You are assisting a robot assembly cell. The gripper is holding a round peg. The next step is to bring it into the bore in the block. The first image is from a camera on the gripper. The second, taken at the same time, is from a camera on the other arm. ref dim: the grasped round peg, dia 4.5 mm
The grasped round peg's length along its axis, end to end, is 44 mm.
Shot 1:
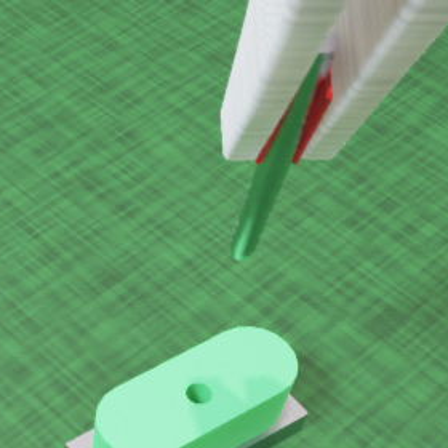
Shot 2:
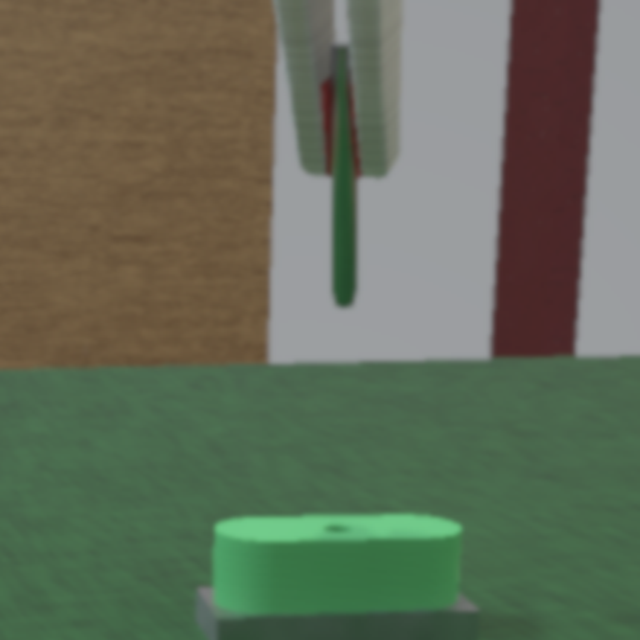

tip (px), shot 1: (240, 252)
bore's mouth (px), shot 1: (199, 393)
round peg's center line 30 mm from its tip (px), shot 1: (290, 120)
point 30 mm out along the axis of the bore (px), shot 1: (227, 288)
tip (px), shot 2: (344, 305)
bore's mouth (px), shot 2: (337, 528)
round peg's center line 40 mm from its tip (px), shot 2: (344, 67)
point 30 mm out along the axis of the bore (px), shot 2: (344, 361)
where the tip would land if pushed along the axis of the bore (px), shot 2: (335, 530)
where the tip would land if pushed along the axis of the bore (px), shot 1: (200, 399)
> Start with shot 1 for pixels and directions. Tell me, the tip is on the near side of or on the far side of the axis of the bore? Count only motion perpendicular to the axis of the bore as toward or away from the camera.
near side
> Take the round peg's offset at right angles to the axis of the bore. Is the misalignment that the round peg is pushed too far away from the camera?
No
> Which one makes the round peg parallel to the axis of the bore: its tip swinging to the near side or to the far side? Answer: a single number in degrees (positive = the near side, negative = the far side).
9
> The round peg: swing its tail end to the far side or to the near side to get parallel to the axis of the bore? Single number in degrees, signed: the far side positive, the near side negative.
9
